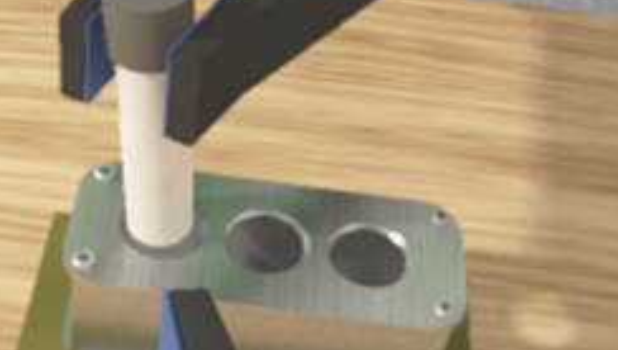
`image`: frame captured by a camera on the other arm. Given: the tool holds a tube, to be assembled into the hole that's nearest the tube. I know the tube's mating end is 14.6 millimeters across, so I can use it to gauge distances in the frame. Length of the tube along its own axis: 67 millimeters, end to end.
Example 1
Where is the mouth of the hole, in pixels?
[163, 226]
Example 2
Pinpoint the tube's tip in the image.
[160, 224]
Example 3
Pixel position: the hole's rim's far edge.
[165, 199]
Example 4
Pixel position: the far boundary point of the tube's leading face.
[162, 203]
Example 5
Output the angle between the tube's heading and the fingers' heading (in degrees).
94 degrees
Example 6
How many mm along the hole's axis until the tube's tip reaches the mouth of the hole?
0.8 mm
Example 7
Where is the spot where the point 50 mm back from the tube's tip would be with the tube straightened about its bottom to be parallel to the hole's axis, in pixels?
[174, 49]
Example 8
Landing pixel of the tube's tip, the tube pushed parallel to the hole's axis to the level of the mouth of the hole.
[160, 226]
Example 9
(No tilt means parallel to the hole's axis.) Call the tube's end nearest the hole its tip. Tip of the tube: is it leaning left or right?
Right.
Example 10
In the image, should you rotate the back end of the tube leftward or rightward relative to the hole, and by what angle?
Rightward, 5°
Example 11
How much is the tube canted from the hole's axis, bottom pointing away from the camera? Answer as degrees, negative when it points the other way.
2
